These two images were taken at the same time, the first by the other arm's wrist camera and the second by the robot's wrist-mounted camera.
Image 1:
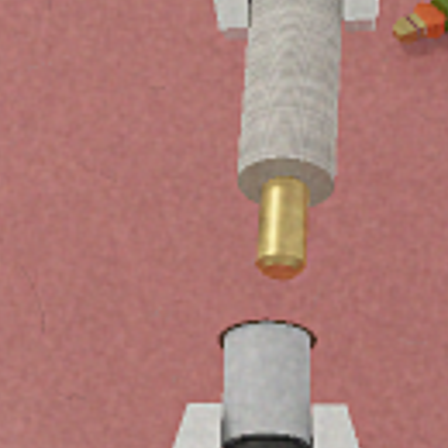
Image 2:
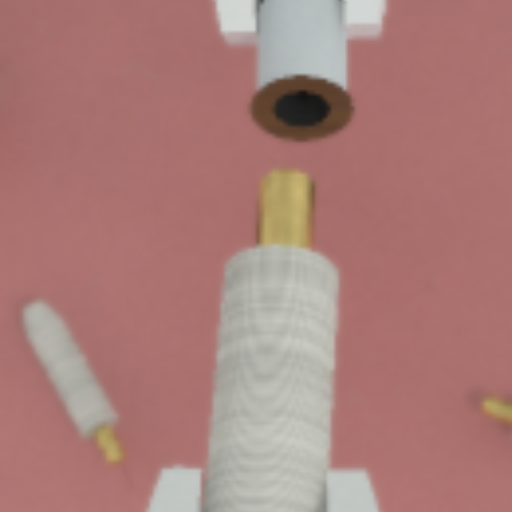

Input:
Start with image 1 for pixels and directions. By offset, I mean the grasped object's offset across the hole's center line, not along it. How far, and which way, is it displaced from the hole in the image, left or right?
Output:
1 mm right

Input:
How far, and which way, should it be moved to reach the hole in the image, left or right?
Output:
1 mm left

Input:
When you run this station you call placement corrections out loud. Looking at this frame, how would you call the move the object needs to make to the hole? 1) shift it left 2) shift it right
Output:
1

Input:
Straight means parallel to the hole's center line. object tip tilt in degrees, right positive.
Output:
-3

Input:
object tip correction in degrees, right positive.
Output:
3

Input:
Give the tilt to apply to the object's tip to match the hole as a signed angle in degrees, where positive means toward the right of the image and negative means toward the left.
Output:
+3°
